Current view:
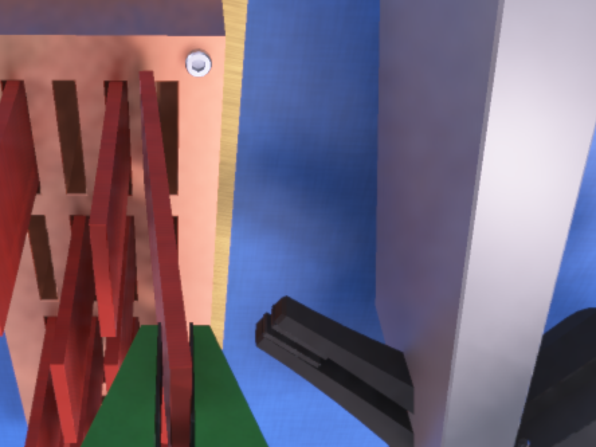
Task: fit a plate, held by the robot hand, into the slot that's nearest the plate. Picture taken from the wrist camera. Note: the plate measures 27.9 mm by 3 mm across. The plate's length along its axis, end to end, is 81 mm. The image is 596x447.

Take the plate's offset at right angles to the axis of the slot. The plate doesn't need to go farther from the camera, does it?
Yes, it does.

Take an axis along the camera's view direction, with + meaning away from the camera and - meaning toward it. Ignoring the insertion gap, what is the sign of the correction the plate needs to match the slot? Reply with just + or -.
+

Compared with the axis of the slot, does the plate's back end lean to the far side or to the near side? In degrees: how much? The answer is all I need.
0 deg

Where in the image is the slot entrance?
(167, 142)

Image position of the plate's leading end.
(148, 129)

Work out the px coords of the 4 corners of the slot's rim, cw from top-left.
(156, 81), (178, 82), (177, 195), (158, 195)

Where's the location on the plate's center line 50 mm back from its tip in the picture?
(164, 282)

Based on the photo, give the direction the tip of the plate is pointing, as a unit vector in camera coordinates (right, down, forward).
[-0.09, -0.72, 0.69]

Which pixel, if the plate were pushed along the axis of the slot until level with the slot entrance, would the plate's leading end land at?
(148, 121)
